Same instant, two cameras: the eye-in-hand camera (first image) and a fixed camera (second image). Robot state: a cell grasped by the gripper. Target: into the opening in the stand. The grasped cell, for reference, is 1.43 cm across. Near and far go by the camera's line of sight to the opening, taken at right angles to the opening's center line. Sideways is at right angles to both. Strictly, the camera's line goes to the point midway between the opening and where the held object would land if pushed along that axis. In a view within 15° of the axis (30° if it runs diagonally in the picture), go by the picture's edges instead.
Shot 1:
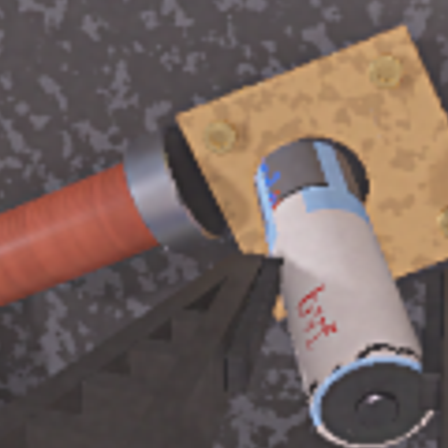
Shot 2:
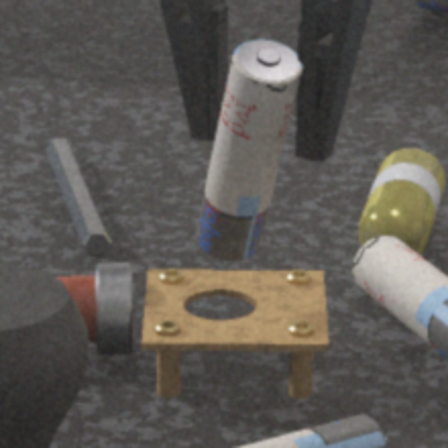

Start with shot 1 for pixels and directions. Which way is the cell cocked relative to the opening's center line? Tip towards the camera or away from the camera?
Towards

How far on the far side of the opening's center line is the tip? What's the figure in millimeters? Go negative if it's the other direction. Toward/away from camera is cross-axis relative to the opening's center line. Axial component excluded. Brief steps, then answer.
Shot 1: tip at x=302, y=180, opening at x=318, y=184
Shot 2: tip at x=227, y=240, opening at x=220, y=304
Let g be the gap along the axis, d the offset away from shot 1's camera, and s the offset to the right in shot 1
s ≈ -2.4 mm
In shot 1 it looks 0.2 mm out along the axis: 0.34 g + 0.94 d + 0.02 s = 0.2
In shot 2 it looks 14.2 mm out along the axis: 0.91 g - 0.3 d - 0.29 s = 14.2
Solving: g = 13.3 mm, d = -4.6 mm
Answer: -4.6

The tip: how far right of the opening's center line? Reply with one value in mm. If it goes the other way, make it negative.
-2.4
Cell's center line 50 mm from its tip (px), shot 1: x=376, y=405
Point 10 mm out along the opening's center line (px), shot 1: x=310, y=205
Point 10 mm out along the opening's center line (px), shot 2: x=220, y=263
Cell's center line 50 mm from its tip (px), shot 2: x=268, y=60
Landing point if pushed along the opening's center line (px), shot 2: x=227, y=295
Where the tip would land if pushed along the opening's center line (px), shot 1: x=313, y=153
